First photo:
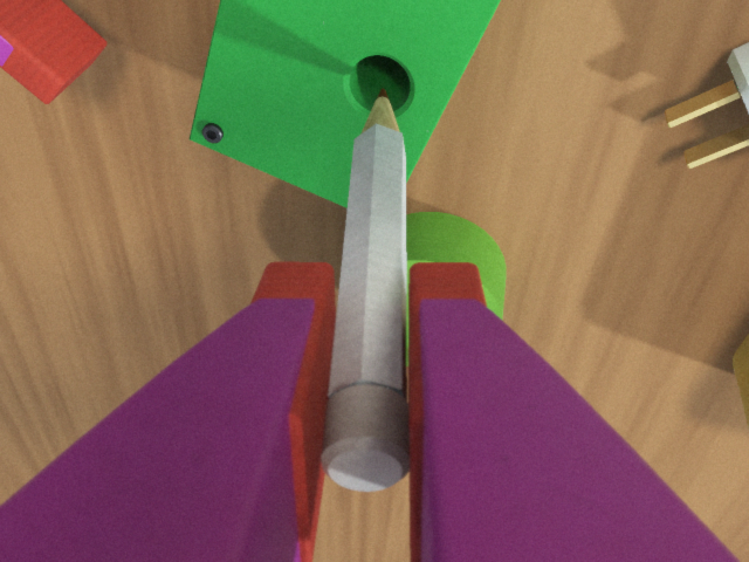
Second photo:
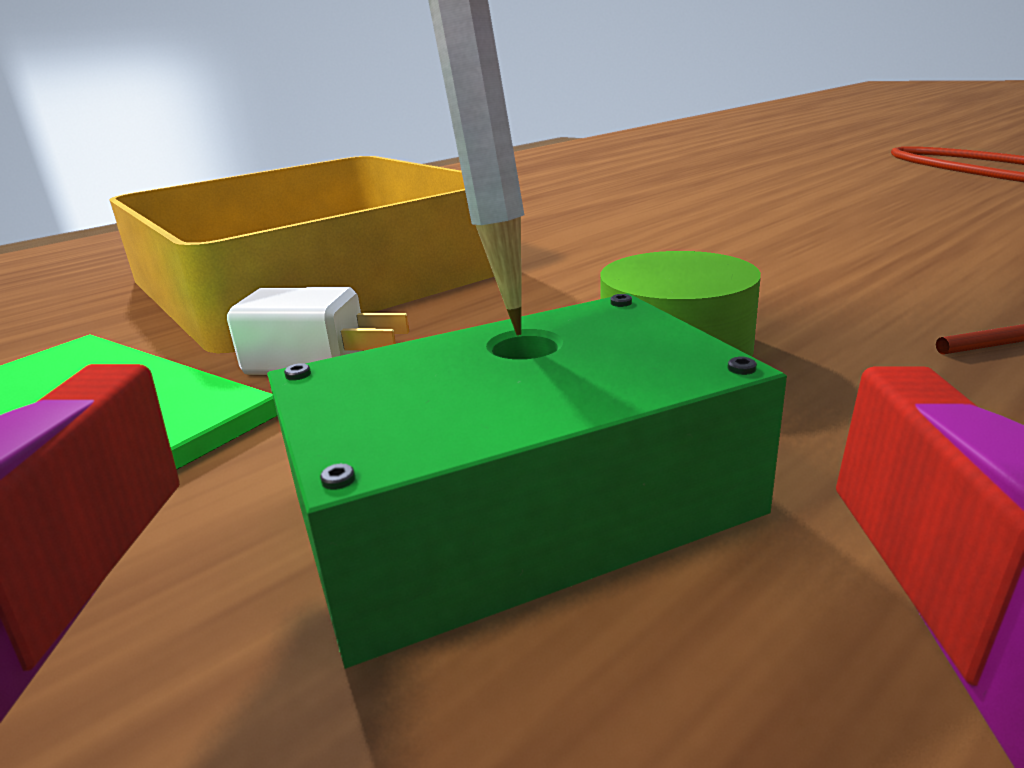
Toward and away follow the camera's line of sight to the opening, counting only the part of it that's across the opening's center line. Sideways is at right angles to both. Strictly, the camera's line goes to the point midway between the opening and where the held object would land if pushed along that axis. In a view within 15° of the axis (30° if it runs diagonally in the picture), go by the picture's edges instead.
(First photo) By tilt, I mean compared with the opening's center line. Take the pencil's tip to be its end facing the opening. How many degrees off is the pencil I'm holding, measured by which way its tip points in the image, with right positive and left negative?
-9°
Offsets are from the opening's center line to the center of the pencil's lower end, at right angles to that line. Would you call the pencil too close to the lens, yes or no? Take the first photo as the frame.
Yes
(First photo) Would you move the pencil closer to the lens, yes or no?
No
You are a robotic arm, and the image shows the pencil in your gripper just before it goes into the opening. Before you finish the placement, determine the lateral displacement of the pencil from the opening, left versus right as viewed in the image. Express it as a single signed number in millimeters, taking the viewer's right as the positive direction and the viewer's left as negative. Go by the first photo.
+1 mm
